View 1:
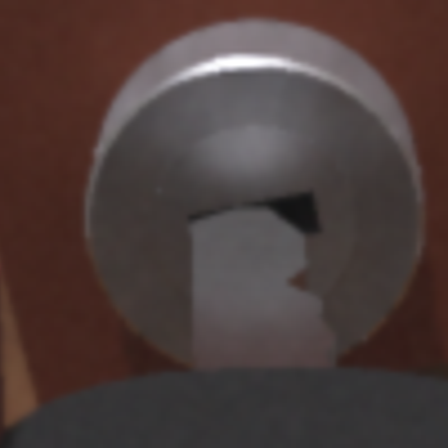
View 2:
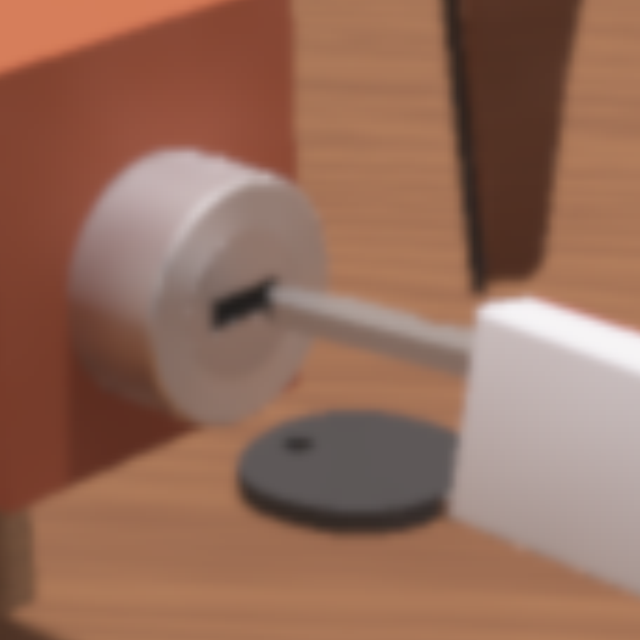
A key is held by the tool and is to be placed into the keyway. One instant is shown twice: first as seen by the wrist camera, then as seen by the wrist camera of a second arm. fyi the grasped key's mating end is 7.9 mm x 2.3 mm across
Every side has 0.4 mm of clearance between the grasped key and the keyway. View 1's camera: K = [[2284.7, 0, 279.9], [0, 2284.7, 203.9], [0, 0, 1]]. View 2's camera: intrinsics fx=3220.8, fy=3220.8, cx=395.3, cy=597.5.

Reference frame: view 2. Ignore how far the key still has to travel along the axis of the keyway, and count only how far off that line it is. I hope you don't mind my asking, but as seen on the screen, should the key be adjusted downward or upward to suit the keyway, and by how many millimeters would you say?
Downward, 1.1 mm

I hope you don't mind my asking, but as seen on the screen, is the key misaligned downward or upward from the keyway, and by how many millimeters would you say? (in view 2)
Upward, 1.1 mm

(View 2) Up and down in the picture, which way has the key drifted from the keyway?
Up

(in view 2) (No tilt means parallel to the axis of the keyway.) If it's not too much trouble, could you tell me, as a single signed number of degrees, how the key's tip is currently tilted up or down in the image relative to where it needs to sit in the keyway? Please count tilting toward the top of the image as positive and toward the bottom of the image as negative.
-3.4°

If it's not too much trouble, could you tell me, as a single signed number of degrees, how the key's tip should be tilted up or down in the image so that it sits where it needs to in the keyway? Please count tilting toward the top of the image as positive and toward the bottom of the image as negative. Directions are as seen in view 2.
+3.4°

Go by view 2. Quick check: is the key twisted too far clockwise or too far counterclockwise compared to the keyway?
clockwise
